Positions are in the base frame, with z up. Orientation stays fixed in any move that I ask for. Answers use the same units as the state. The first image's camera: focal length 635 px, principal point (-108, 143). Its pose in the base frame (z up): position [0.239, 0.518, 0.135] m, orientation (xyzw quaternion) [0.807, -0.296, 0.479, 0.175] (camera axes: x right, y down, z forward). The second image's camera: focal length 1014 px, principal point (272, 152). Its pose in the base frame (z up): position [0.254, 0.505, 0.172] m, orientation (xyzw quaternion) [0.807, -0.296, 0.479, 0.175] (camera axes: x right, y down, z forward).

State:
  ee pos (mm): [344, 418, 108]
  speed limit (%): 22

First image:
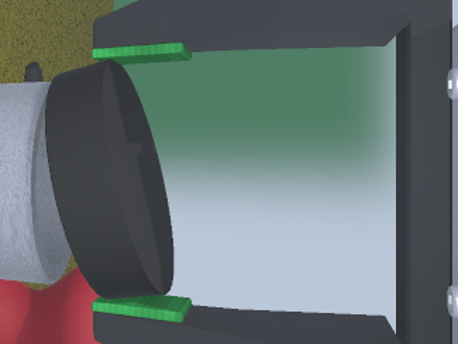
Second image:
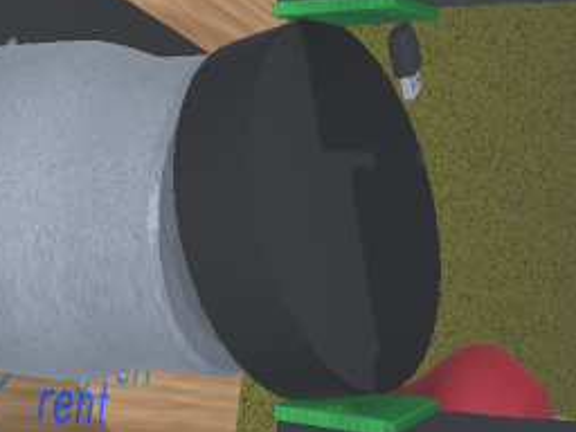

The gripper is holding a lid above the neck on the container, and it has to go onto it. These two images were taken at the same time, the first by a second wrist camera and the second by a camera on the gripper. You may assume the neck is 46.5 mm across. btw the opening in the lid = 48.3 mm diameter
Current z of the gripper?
108
